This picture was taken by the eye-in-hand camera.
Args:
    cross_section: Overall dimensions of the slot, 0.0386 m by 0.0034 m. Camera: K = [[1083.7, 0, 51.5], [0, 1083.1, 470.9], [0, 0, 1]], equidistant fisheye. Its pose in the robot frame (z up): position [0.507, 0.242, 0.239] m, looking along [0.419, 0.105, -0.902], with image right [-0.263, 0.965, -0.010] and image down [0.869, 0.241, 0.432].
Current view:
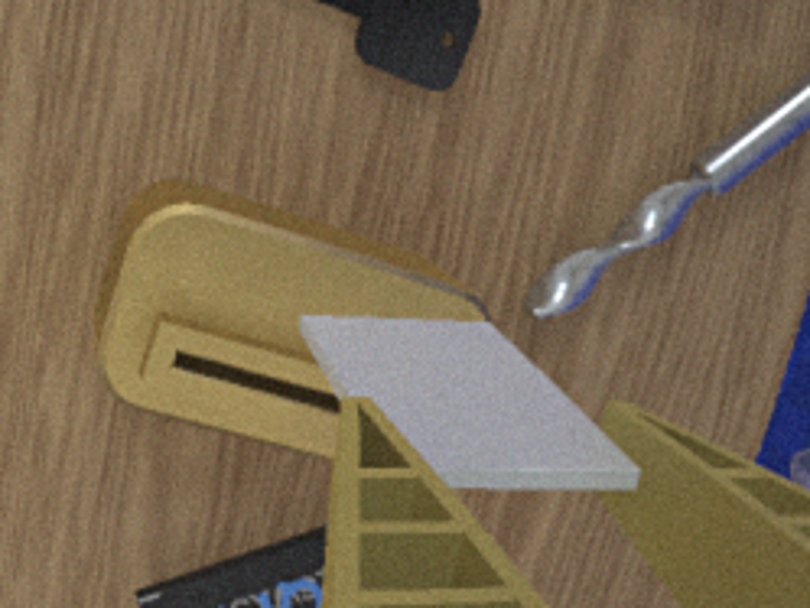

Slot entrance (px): [265, 385]
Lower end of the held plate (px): [396, 325]
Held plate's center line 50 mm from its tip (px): [481, 430]
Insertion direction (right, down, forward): [0.01, -0.43, 0.90]
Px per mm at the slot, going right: 4.8
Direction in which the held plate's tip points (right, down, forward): [0.03, -0.43, 0.90]
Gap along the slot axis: 11.5 mm
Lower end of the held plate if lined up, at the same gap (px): [275, 406]

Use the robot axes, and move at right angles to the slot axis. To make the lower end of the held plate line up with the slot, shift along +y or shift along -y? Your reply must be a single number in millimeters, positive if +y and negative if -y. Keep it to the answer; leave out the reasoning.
-17.2

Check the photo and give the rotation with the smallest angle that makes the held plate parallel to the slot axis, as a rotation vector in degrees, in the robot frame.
[-1, 0, 0]

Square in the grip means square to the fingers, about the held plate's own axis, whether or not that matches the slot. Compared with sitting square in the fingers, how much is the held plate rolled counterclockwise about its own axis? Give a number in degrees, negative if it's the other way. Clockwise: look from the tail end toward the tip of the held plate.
0

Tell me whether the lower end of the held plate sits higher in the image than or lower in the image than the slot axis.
Higher

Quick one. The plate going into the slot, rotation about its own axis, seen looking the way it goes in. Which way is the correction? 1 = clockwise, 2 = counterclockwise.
1

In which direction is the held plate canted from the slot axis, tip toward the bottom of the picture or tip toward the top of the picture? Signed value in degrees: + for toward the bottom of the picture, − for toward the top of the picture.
0

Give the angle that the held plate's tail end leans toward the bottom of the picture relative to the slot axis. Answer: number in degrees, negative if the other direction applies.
0

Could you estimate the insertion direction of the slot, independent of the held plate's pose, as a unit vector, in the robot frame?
[0.00, 0.00, -1.00]
